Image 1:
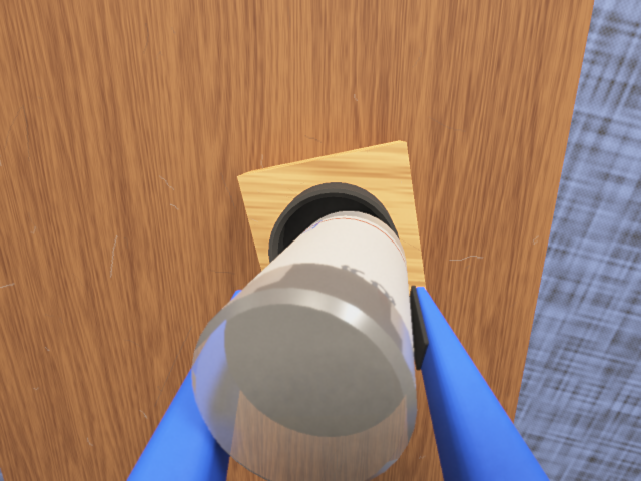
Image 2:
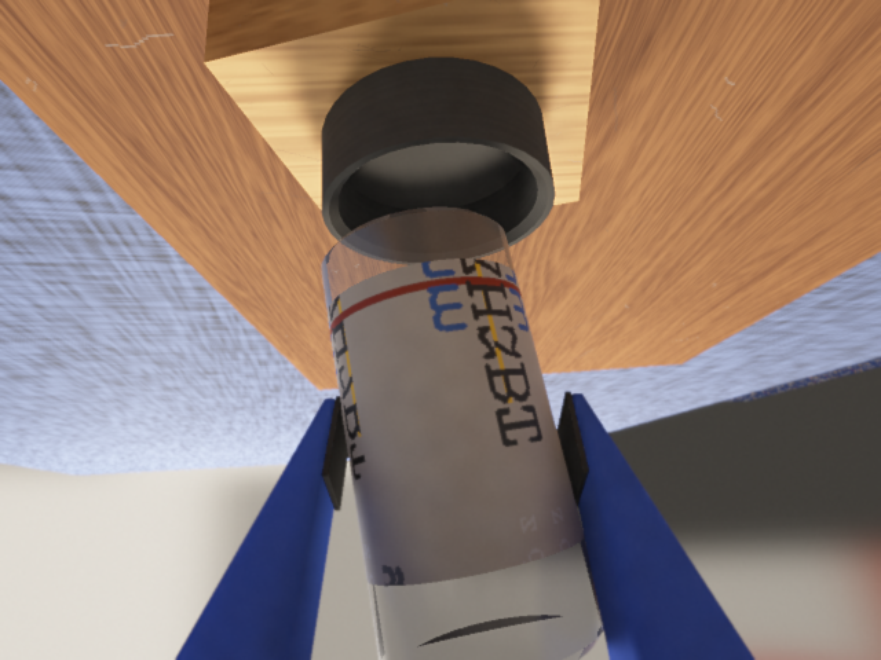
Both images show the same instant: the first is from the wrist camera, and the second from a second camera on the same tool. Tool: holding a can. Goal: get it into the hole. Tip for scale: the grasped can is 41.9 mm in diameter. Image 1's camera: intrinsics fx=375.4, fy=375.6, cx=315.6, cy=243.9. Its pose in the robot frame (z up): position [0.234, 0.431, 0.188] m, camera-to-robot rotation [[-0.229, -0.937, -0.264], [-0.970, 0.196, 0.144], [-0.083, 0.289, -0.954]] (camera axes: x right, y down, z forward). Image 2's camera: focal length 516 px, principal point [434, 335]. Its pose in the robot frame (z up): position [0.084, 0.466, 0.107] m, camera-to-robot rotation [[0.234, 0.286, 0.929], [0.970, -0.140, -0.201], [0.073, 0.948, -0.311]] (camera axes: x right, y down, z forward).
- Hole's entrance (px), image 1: [333, 254]
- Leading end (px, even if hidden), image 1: [349, 264]
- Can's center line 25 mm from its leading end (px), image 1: [340, 288]
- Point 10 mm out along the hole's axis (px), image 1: [332, 263]
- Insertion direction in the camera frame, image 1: [0.08, -0.29, 0.95]
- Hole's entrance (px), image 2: [438, 214]
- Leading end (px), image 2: [413, 252]
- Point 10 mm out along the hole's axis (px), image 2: [442, 252]
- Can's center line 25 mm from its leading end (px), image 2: [434, 356]
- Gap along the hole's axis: 10 mm
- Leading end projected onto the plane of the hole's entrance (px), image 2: [410, 215]
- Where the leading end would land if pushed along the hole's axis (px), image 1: [349, 256]
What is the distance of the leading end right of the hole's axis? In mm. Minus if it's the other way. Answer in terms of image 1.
7
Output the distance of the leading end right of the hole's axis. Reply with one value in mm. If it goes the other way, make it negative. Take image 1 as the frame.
7
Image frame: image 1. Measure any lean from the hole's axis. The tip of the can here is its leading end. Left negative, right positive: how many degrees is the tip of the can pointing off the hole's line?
7°
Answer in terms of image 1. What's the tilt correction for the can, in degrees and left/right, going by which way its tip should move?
7° left
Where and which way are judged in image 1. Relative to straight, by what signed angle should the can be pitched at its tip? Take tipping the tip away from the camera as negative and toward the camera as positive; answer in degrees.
+2°
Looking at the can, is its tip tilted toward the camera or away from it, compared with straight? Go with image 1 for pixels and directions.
away
